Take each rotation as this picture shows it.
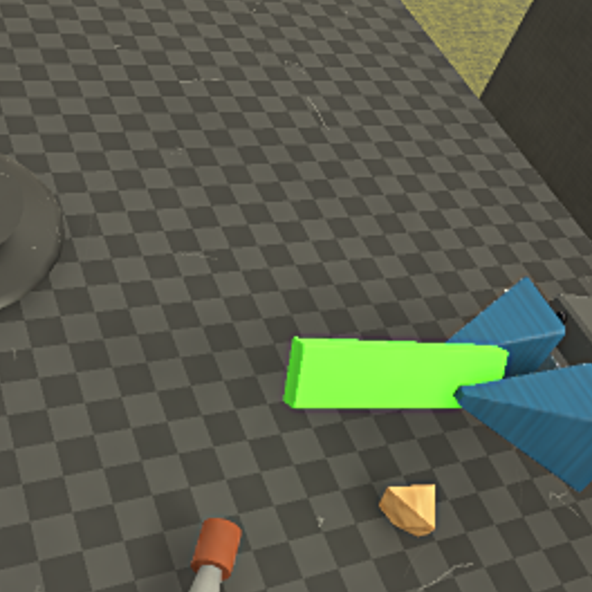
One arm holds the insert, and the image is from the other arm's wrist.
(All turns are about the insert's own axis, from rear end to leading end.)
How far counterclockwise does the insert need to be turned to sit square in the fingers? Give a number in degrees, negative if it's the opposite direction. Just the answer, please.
-29
